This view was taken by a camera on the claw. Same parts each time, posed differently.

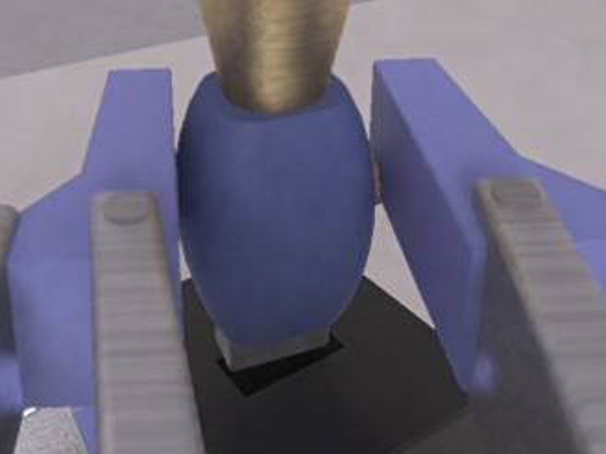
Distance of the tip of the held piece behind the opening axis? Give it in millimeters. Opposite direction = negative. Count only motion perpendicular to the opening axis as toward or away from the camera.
1.5
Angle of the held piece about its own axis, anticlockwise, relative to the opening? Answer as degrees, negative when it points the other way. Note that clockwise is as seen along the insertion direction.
-12

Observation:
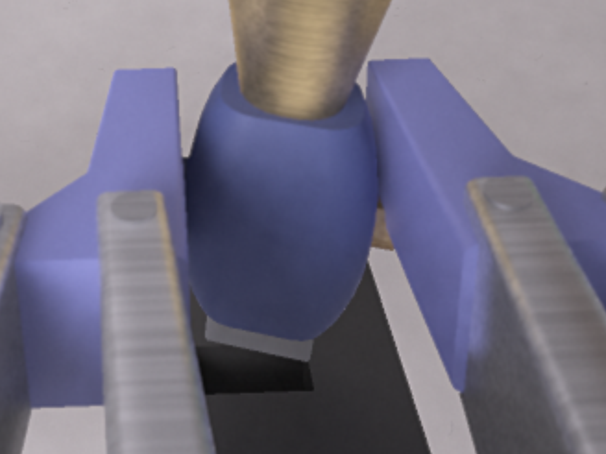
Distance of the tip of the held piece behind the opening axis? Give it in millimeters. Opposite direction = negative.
3.2
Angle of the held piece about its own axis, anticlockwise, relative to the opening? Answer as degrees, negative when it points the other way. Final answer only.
-12

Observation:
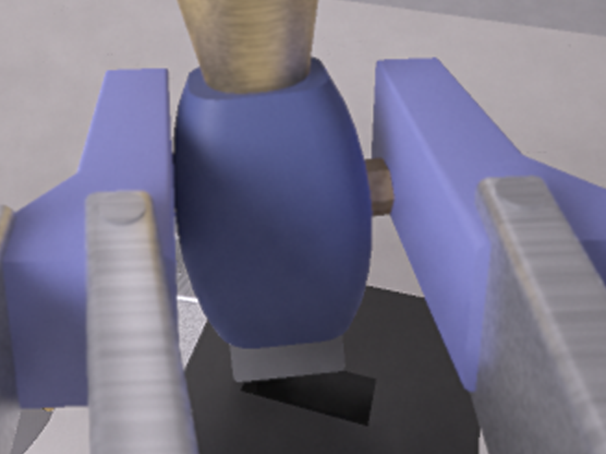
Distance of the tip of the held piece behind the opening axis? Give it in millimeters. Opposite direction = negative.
0.6
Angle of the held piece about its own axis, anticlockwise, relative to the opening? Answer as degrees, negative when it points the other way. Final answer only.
22

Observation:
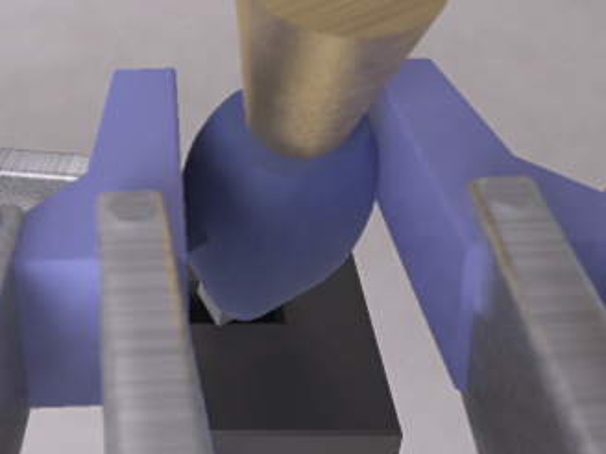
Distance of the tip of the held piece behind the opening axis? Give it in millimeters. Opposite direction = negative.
0.5
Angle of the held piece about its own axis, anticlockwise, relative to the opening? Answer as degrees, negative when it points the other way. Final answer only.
29

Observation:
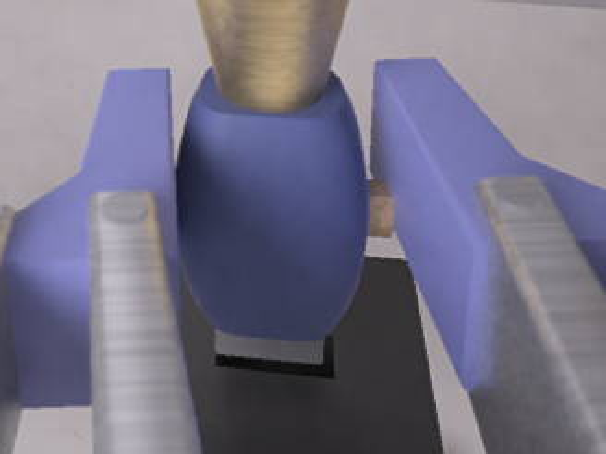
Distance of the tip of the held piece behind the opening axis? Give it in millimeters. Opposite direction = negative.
-2.3
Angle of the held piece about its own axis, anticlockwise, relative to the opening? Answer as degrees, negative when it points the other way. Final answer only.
1

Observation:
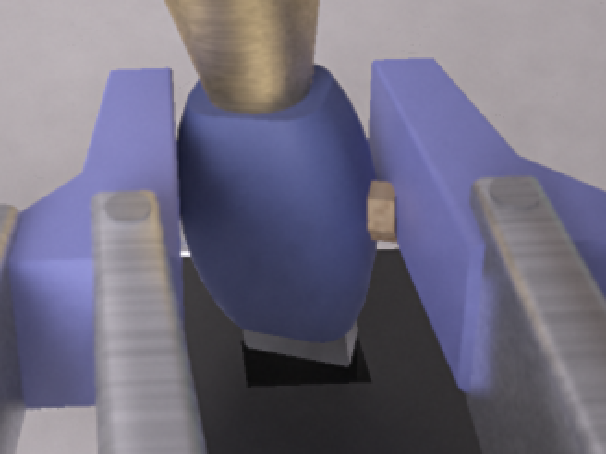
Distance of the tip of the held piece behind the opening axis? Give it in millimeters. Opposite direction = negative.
2.2
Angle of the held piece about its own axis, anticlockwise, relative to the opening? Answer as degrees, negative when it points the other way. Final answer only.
-24

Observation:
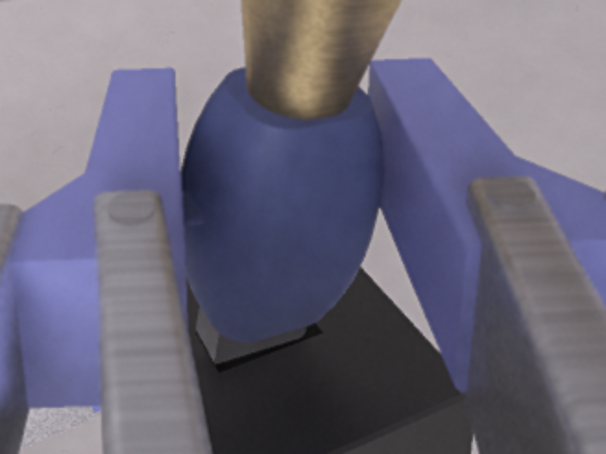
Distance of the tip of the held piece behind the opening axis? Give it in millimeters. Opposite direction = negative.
-1.8
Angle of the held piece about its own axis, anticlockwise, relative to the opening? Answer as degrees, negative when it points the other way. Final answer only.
2

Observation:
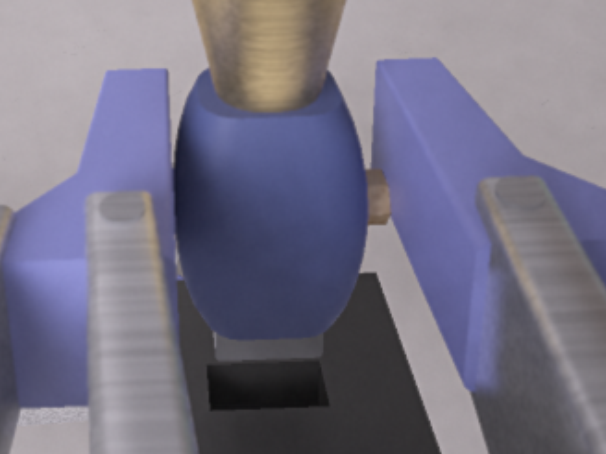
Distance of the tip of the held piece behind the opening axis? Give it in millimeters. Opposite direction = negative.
0.0
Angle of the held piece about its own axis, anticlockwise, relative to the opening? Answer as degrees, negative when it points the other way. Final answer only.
0
